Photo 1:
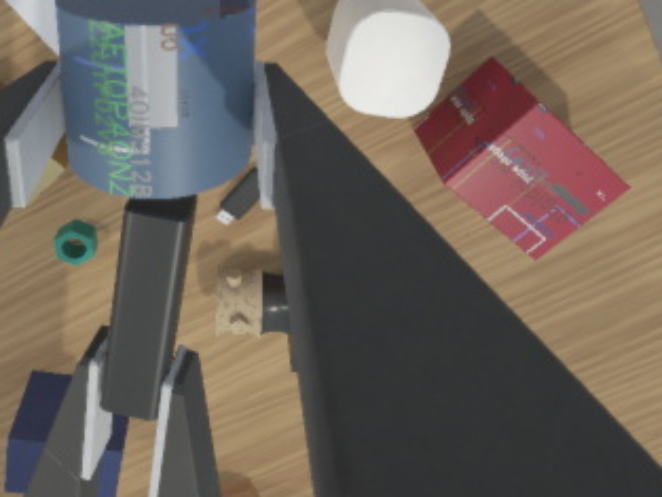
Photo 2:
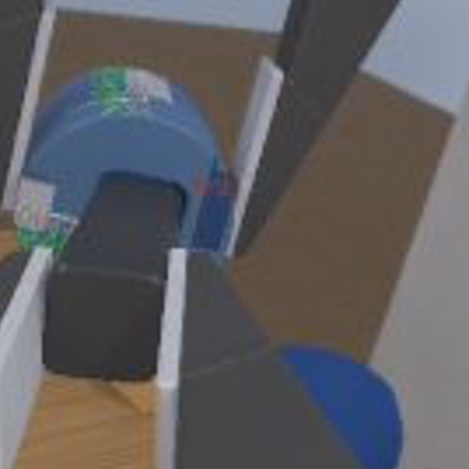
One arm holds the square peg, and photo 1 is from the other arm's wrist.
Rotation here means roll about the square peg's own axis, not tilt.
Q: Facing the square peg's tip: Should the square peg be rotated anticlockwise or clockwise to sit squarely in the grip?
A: clockwise

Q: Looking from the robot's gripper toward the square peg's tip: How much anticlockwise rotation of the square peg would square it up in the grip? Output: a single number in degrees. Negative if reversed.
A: 6.3

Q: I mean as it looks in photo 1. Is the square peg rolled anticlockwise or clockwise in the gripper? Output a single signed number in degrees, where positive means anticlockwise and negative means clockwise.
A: 6.3
